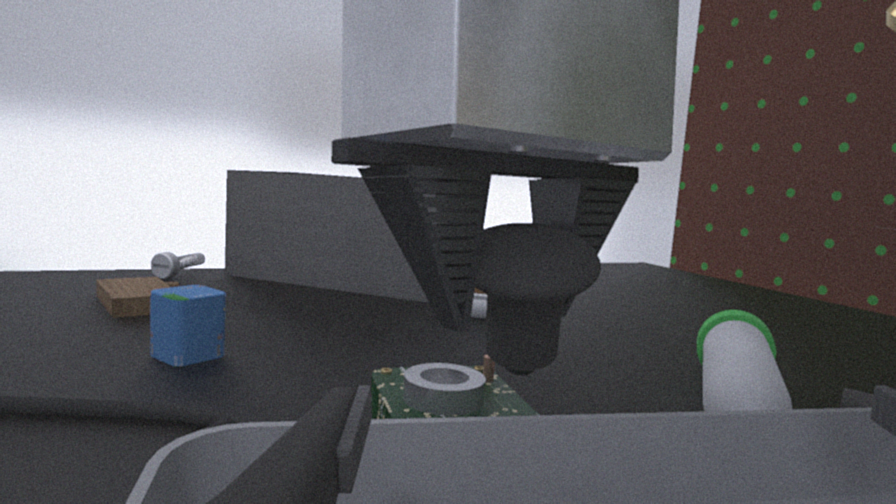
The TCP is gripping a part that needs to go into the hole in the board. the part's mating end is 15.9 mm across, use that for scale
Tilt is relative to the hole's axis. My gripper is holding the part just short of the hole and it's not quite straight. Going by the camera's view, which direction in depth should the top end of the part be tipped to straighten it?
Away from the camera
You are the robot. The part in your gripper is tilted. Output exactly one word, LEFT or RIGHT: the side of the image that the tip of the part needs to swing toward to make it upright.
LEFT
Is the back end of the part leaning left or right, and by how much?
Left, 2°
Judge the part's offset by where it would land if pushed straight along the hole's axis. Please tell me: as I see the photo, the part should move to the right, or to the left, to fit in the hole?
To the left
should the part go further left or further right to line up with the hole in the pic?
further left
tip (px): [519, 366]
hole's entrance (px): [444, 376]
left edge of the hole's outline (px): [420, 373]
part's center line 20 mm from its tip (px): [523, 313]
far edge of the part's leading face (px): [519, 356]
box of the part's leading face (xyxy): [504, 356, 535, 375]
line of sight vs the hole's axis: 71 degrees
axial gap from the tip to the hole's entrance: 5 mm
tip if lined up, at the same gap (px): [445, 360]
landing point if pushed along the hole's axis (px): [518, 382]
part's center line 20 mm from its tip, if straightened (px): [525, 305]
